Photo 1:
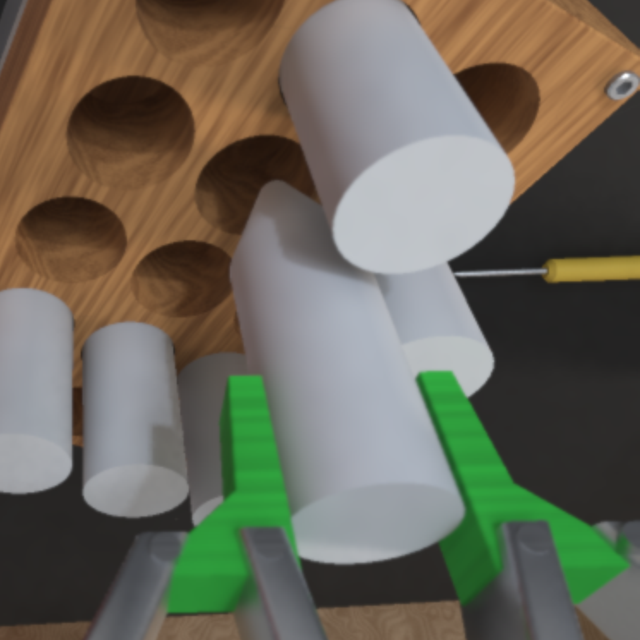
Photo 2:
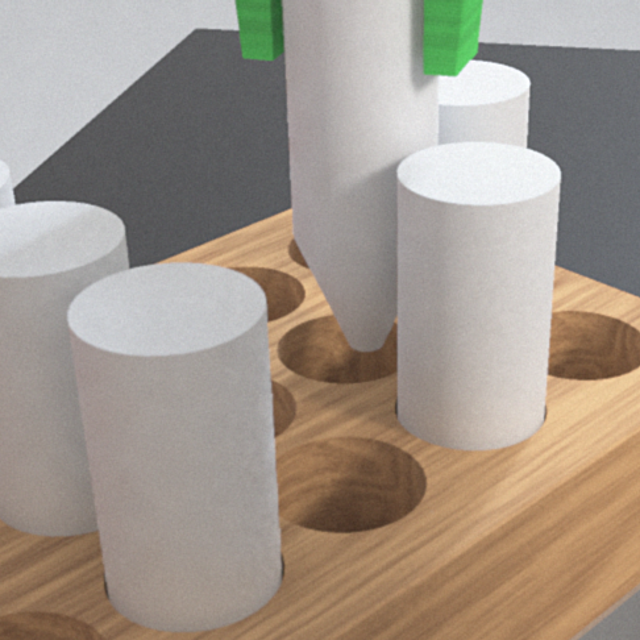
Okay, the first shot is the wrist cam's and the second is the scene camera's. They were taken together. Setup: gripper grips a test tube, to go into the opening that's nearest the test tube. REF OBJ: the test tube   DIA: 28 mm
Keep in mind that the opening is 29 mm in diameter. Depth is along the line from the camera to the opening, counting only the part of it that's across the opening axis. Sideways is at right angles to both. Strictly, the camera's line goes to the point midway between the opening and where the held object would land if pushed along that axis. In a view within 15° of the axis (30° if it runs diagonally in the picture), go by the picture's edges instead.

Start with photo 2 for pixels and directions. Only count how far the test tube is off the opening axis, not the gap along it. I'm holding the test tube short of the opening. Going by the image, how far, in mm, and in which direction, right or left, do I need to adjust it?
4.1 mm, left
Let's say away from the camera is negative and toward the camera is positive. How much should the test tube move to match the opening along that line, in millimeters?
-1.6 mm
